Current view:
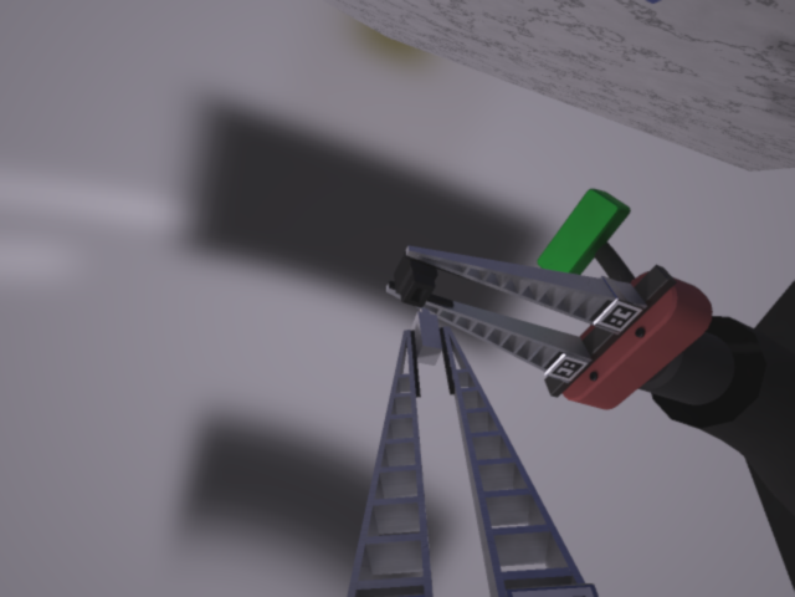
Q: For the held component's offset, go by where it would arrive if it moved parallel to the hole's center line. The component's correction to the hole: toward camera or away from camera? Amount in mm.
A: Toward camera, 4 mm.

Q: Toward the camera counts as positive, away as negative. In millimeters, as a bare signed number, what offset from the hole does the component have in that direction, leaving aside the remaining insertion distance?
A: -4

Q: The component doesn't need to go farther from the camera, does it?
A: No, it doesn't.

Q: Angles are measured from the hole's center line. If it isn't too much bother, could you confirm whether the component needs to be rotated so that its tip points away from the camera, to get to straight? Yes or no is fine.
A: No

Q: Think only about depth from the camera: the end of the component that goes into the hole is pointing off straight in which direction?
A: Away from the camera

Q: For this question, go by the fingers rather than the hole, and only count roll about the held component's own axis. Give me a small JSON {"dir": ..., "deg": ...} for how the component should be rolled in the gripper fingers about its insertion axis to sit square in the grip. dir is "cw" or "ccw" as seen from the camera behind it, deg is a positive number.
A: {"dir": "ccw", "deg": 21}

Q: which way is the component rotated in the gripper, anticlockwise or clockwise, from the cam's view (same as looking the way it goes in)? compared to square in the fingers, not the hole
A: clockwise

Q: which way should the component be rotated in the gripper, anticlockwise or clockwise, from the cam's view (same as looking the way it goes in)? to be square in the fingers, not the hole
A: anticlockwise
